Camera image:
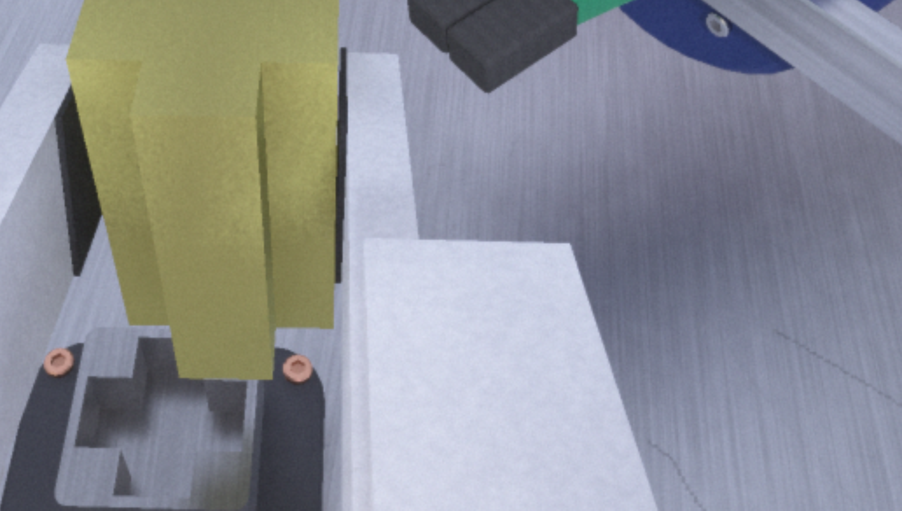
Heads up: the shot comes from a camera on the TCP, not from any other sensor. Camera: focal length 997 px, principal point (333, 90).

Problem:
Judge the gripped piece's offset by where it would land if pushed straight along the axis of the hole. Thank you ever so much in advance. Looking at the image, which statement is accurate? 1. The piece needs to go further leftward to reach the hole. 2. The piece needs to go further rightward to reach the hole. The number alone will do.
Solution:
1
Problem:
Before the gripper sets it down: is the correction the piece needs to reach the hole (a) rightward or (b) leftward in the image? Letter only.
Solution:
b
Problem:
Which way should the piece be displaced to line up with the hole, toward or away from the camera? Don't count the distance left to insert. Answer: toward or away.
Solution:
away
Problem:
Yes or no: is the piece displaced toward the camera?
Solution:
Yes
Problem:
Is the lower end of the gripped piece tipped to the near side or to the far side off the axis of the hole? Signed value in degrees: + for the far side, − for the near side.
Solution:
-5
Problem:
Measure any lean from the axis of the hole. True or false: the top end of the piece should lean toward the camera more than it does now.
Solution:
True
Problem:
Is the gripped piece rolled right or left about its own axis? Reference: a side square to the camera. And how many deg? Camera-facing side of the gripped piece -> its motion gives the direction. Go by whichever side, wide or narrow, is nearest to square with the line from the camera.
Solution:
Left, 10 degrees
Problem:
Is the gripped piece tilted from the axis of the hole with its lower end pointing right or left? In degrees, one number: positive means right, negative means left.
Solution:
-1
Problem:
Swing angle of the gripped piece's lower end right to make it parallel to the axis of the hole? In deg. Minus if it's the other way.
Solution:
1
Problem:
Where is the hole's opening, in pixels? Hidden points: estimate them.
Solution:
(162, 413)
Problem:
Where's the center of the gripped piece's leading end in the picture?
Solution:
(235, 289)
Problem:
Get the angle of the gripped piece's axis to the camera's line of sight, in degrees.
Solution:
35 degrees
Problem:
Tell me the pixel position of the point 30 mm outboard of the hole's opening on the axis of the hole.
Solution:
(139, 328)
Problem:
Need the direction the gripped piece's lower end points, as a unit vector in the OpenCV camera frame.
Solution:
[-0.01, 0.72, 0.69]
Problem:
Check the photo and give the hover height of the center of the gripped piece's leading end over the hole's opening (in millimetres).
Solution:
42.1 mm
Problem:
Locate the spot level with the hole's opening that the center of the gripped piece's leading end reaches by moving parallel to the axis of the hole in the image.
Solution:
(249, 415)
